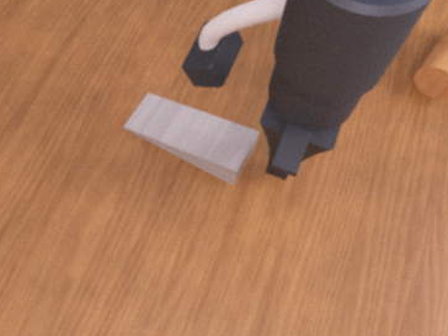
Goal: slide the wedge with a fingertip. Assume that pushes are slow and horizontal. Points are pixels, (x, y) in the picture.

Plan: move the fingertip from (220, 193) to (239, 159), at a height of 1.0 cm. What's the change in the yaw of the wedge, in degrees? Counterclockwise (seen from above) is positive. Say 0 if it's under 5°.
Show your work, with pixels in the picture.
In the picture, it goes mostly up.
The center of mass is at (203, 140).
The push's line passes right of the center of mass.
Pushing up, right of the center of mass, turns it counterclockwise.
Answer: 24
